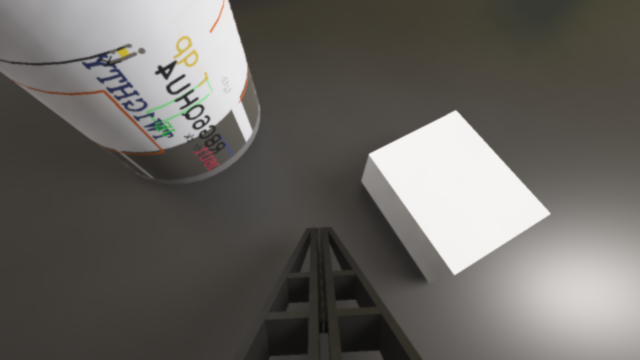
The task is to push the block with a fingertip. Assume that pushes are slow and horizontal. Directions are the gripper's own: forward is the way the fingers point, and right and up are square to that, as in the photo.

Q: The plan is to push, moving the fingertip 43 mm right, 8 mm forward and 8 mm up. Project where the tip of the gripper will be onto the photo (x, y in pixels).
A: (425, 199)

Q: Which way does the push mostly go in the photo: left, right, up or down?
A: right

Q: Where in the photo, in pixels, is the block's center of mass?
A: (442, 195)

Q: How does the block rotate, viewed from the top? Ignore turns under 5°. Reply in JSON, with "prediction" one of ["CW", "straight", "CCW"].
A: {"prediction": "straight"}
